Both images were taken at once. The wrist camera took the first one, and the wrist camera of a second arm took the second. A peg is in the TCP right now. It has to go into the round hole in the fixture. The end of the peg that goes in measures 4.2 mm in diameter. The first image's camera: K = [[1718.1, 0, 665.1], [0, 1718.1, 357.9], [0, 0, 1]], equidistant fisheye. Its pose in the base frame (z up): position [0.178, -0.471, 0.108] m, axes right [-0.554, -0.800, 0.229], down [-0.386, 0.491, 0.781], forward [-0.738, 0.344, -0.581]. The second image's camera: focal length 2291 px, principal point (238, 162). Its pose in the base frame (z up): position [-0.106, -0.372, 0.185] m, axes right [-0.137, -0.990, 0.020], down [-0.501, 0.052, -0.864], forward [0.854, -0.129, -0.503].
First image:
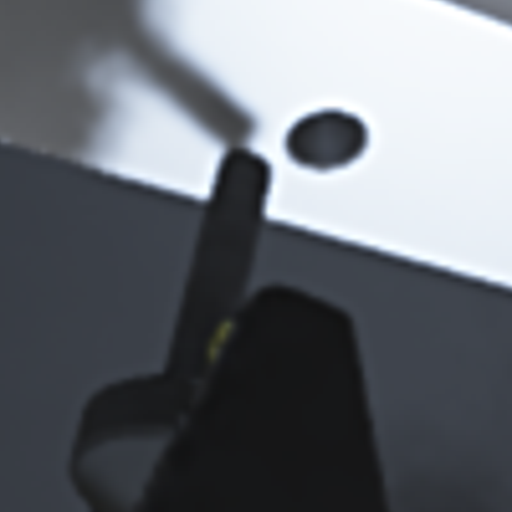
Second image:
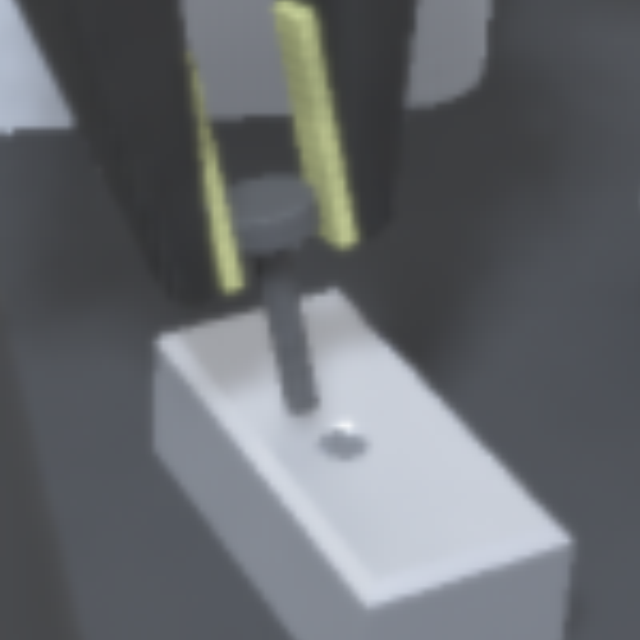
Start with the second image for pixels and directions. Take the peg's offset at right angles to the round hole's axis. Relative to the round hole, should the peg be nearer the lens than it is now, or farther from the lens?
Nearer
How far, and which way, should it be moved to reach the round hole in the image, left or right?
5.0 mm right
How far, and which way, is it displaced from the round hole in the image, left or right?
5.0 mm left
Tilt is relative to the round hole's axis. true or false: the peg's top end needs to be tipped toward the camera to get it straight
true
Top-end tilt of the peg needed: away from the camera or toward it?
The top end needs tilting 7° toward the camera.
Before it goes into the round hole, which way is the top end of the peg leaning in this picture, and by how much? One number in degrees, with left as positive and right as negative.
12°
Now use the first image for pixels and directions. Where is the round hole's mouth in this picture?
(326, 141)
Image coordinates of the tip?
(245, 169)
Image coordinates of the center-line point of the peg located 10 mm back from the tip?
(219, 276)
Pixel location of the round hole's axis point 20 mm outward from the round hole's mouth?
(359, 358)
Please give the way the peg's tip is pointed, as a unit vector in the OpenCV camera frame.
[0.02, -0.78, 0.62]
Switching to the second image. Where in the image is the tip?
(302, 406)
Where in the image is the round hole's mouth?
(342, 442)
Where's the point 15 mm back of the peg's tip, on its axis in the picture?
(280, 294)
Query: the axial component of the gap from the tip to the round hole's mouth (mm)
2.5 mm
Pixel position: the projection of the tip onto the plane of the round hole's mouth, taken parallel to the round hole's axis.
(301, 422)
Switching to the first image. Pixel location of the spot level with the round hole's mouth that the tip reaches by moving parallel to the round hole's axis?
(243, 144)
